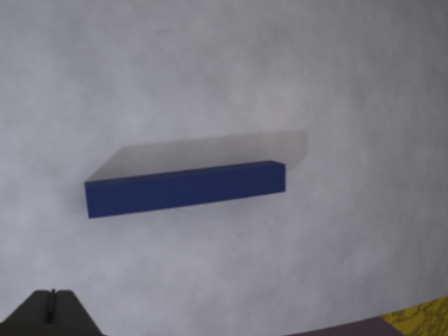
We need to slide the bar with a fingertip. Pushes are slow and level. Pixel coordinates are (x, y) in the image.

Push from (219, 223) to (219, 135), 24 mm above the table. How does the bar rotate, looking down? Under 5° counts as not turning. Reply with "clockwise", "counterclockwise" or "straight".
counterclockwise

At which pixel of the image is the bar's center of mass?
(190, 187)

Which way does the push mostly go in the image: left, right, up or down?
up
